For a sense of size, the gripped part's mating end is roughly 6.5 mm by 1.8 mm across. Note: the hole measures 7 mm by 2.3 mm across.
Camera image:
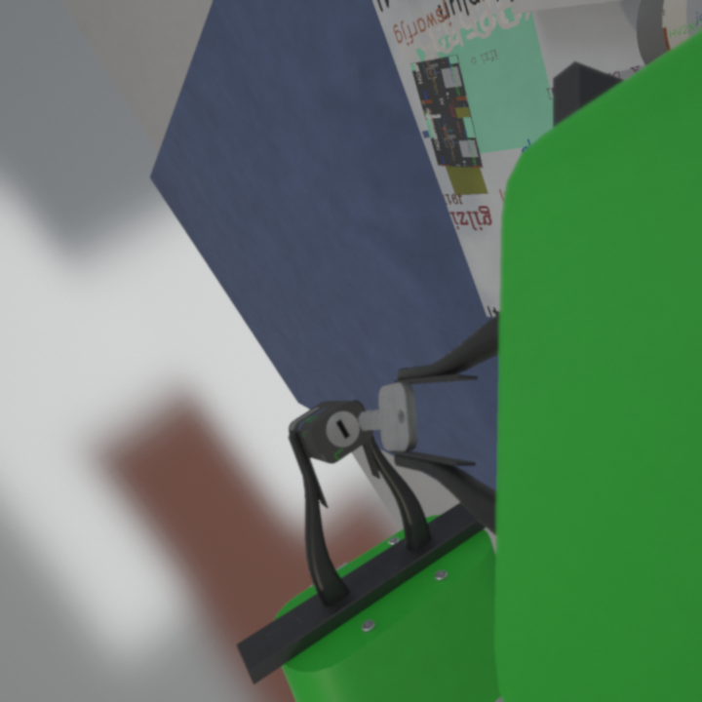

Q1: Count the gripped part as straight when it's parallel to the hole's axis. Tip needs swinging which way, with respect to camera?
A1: Toward the camera.
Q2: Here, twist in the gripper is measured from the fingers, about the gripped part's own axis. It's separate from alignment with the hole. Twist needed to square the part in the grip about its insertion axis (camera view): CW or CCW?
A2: CW
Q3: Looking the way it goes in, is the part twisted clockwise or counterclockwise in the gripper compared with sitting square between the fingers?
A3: It's twisted counterclockwise in the gripper.
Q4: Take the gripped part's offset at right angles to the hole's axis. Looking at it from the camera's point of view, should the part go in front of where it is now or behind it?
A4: front
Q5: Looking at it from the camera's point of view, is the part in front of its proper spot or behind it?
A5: behind
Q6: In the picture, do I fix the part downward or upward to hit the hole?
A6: Fix it downward in the picture.
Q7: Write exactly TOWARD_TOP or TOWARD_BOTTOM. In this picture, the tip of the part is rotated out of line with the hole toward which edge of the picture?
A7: TOWARD_BOTTOM
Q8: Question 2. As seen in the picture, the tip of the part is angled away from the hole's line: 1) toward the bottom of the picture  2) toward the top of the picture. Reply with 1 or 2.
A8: 1
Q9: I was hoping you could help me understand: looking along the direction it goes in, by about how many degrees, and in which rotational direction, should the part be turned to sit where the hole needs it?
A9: 29° counterclockwise
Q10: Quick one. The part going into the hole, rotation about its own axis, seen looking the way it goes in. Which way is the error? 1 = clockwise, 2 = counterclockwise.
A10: 1
